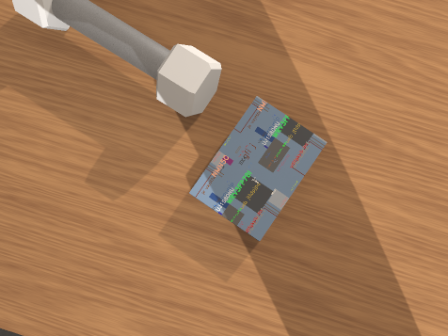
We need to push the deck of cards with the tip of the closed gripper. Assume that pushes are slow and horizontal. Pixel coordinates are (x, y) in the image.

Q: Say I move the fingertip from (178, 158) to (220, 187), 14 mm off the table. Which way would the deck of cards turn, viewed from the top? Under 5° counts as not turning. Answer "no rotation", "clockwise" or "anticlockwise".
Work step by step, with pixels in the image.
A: In the image, it goes mostly right.
The center of mass is at (258, 170).
The push's line passes below the center of mass.
Pushing right, below the center of mass, turns it counterclockwise.
Answer: anticlockwise
